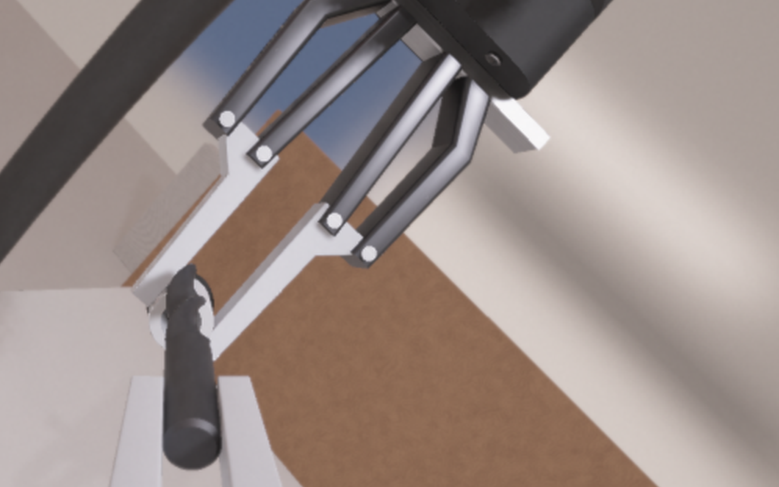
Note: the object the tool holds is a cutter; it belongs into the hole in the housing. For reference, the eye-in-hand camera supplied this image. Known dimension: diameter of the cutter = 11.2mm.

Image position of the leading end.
[184, 279]

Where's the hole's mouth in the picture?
[181, 322]

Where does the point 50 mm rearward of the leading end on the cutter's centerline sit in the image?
[187, 348]

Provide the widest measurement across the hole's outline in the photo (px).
41 px

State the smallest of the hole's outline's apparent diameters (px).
40 px

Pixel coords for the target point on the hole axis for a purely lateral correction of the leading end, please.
[181, 323]

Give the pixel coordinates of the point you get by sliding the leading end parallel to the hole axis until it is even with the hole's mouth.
[184, 278]

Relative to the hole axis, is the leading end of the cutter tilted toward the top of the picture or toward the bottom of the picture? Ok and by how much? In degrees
up, 9°

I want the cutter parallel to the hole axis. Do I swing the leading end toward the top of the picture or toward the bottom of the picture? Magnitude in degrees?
down, 9°

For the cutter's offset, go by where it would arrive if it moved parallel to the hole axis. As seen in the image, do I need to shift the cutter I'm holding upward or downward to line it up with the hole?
downward

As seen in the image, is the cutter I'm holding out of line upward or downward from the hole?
upward
